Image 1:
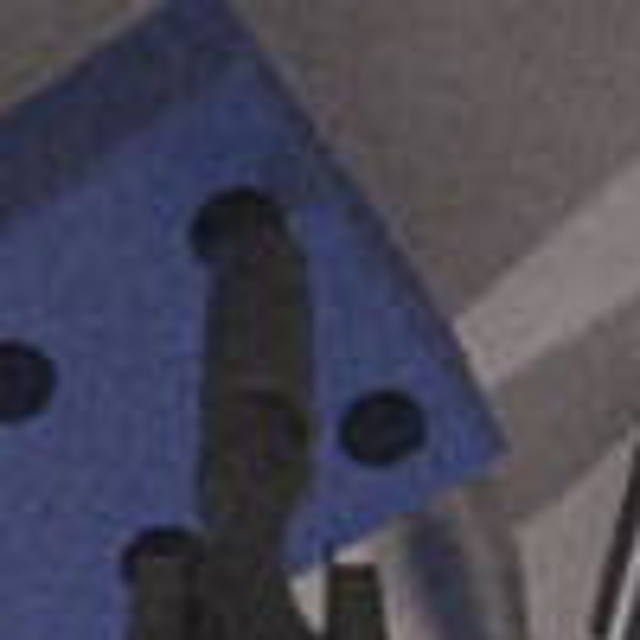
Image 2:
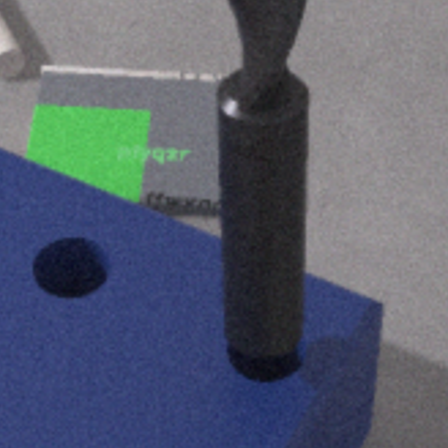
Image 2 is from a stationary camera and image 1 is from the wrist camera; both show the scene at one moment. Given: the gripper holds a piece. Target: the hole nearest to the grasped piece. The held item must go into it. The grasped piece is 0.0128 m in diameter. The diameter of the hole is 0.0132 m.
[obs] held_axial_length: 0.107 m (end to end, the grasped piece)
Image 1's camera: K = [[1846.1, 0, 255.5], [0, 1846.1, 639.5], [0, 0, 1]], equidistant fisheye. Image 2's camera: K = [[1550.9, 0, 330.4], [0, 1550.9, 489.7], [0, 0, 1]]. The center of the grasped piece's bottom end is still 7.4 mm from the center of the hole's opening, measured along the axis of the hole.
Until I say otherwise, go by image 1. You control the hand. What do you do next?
Tilt the piece's tail end 6° to the right and 6° away from the viewer, pivoting on its leading end. Shift the piece 1.3 mm to the left and 1.9 mm toward the viewer. Then push it straight in.
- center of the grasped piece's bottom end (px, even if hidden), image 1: [259, 266]
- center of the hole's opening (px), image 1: [239, 232]
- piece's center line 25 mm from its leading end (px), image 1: [258, 344]
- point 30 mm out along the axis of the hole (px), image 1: [268, 337]
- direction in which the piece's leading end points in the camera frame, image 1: [0.01, -0.54, 0.84]
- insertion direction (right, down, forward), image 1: [-0.12, -0.60, 0.79]
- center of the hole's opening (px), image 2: [266, 349]
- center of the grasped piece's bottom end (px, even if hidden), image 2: [263, 334]
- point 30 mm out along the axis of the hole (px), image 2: [266, 232]
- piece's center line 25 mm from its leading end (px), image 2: [263, 215]
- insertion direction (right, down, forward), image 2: [-0.03, 0.50, 0.86]
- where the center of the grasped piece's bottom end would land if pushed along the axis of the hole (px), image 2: [263, 360]
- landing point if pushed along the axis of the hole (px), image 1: [252, 242]
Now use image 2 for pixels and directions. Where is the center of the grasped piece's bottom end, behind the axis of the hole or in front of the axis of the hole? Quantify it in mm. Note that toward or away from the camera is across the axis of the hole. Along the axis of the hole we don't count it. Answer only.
2.2 mm in front
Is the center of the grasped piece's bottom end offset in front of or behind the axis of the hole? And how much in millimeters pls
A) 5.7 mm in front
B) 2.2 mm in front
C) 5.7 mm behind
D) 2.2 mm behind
B
